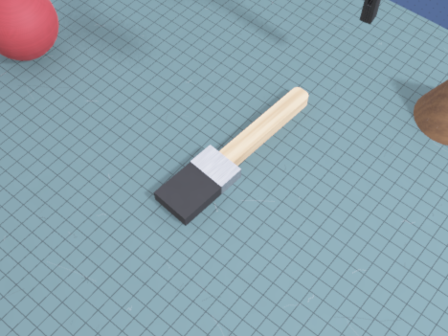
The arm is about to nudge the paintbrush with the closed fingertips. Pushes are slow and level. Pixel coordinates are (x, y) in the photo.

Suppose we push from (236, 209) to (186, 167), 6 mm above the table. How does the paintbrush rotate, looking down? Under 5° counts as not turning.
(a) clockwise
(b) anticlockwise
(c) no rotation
a
